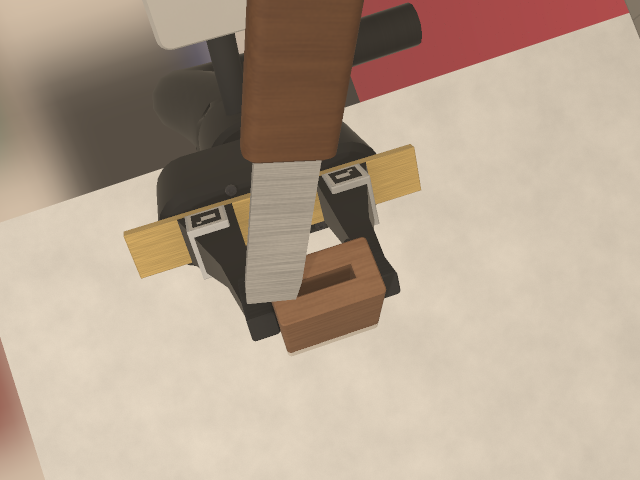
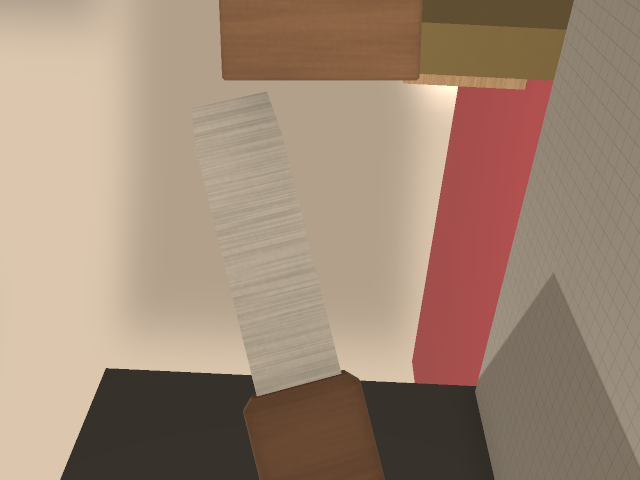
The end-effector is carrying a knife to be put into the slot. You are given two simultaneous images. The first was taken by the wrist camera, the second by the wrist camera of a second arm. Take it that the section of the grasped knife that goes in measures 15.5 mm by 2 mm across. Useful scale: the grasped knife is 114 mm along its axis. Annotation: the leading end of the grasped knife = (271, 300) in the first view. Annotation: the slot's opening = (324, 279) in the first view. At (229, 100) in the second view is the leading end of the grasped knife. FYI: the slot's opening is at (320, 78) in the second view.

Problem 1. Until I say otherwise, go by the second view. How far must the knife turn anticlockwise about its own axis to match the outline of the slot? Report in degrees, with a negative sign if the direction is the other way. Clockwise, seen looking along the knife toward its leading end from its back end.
+7
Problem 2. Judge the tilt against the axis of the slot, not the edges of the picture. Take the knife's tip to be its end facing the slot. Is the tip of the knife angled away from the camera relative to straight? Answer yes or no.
yes
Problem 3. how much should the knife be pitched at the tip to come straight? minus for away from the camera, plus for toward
+18°
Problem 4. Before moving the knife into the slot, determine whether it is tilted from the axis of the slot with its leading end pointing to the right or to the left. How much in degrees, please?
Left, 13°
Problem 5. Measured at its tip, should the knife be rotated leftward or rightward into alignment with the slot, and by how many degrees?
Rightward, 13°
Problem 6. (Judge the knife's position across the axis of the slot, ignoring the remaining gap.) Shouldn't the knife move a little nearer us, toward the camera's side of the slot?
Yes
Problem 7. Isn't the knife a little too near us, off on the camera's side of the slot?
No
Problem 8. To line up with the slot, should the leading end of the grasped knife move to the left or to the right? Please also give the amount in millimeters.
Right, 16.4 mm
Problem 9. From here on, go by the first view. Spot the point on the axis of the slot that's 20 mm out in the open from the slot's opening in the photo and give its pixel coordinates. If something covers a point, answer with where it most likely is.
(323, 253)
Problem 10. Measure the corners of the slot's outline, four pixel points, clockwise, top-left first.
(292, 282), (350, 263), (356, 277), (297, 296)
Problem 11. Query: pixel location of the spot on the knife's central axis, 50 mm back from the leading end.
(286, 163)
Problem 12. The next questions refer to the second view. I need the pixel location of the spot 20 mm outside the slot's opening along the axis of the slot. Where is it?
(321, 190)
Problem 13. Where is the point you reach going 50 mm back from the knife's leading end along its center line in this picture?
(295, 370)
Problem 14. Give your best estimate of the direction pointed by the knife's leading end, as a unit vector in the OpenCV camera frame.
[-0.24, -0.97, 0.02]
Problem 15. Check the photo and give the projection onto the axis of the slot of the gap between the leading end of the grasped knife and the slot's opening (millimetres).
4.0 mm
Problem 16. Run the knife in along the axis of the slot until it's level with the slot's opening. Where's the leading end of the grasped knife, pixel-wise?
(228, 77)
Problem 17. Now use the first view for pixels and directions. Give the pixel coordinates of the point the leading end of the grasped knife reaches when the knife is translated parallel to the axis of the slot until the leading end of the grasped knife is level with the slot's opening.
(272, 304)
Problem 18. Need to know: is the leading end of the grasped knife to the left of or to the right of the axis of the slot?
Left
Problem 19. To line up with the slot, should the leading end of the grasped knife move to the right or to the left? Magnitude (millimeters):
Right, 15.8 mm
